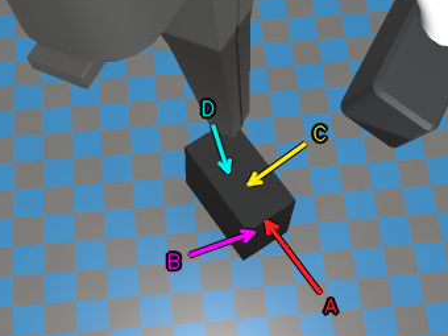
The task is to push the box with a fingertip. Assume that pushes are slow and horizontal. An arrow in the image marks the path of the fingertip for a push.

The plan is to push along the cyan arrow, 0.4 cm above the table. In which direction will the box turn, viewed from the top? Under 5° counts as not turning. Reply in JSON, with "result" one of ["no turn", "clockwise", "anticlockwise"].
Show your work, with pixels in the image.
The push goes from (213, 126) to (227, 171).
In the image, it goes mostly down.
The center of mass is at (237, 190). Projected to the push's height, it's at (236, 204).
The push's line passes through the center of mass.
Pushing down, through the center of mass, slides it with almost no turn.
Answer: {"result": "no turn"}
